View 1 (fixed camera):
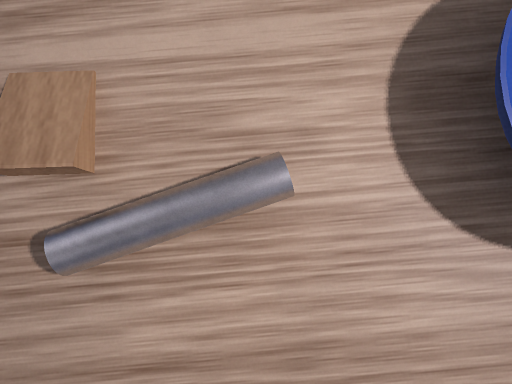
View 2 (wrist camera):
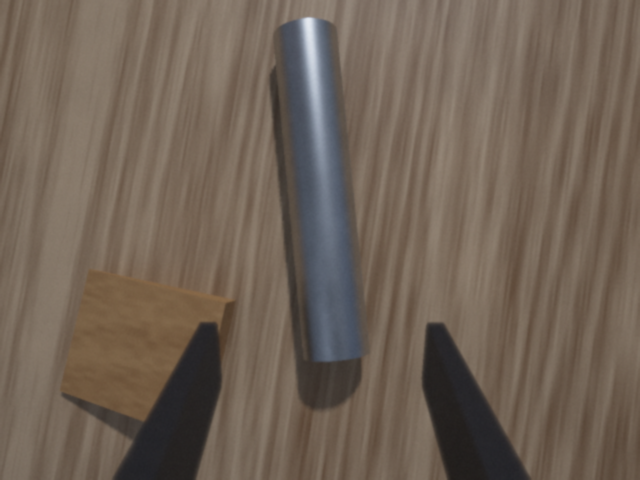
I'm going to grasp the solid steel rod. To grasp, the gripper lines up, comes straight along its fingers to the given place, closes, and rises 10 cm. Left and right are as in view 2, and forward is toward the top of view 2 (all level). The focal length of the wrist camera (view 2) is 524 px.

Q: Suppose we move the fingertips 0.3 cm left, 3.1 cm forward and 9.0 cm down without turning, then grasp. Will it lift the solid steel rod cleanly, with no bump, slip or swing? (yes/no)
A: no

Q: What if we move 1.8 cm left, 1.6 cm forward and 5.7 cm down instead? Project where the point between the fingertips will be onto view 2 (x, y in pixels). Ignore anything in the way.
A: (267, 281)

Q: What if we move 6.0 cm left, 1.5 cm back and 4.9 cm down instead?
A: (136, 376)

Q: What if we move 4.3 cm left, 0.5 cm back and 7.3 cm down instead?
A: (206, 336)

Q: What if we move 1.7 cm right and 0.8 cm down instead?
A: (388, 347)

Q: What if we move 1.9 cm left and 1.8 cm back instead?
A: (237, 431)
